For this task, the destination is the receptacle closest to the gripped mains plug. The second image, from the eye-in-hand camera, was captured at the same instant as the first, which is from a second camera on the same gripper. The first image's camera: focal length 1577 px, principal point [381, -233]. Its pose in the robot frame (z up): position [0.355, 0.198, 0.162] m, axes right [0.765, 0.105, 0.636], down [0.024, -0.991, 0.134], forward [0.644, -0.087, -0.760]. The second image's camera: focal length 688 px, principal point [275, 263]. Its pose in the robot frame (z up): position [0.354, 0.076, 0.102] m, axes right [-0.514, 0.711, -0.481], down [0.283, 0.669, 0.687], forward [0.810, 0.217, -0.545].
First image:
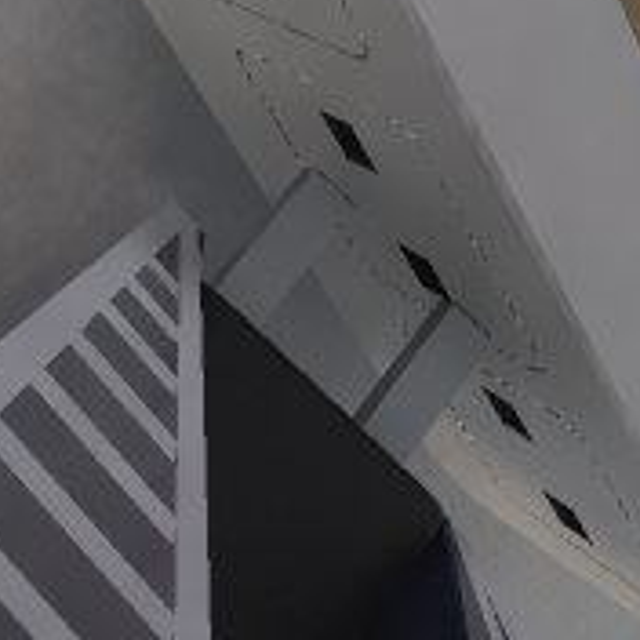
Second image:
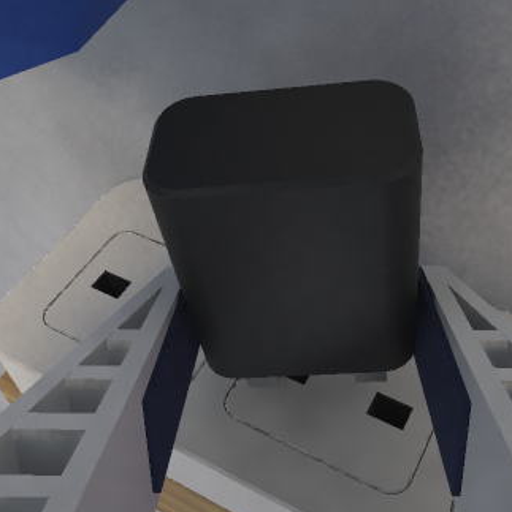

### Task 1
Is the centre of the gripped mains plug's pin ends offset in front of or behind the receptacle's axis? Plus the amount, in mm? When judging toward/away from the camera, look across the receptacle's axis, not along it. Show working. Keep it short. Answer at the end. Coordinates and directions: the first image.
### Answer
The first image: tip at [400, 251], receptacle at [387, 209]
The second image: tip at [317, 377], receptacle at [340, 388]
Let g be the gap along the axis, d the offset away from the first image's camera, and s the offset to the right in the first image
s ≈ 4.1 mm
In the first image it looks 2.3 mm out along the axis: 0.96 g + 0.28 d = 2.3
In the second image it looks 1.8 mm out along the axis: 0.49 g + 0.8 d - 0.34 s = 1.8
Solving: g = 1.5 mm, d = 3.1 mm
Final answer: 3.1 mm behind
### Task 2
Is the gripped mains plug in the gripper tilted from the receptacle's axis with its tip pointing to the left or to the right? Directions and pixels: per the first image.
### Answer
Left
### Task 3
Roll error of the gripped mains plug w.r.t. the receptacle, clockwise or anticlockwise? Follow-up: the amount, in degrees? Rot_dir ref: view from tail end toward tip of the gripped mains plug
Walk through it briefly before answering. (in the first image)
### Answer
Across its tip, its midline runs from [311, 165] to [487, 336]
Matched to the receptacle, that would run from [341, 176] to [455, 320]
So it's rolled about 27° anticlockwise
Final answer: 27° anticlockwise
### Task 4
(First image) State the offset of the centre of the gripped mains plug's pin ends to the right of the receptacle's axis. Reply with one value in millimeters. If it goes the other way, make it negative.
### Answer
4.1
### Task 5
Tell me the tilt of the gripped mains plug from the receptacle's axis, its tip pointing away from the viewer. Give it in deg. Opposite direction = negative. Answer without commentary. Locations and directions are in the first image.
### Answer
-4
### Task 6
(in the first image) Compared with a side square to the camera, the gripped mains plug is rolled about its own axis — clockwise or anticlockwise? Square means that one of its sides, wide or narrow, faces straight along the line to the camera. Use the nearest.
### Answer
Clockwise
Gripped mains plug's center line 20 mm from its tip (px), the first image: [285, 400]
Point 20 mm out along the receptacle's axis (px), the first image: [261, 345]
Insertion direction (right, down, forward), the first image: [0.67, -0.59, 0.45]
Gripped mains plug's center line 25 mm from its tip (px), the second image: [305, 301]
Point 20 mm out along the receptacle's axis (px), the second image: [344, 335]
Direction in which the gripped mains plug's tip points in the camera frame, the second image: [0.13, 0.67, 0.73]
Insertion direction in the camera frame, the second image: [0.03, 0.64, 0.77]
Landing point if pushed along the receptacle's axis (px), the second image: [316, 381]
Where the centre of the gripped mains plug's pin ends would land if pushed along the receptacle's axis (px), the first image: [409, 241]
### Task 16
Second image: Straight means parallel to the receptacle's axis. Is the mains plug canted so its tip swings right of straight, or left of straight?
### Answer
Right
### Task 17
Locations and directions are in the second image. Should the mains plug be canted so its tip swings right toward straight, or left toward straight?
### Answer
Left
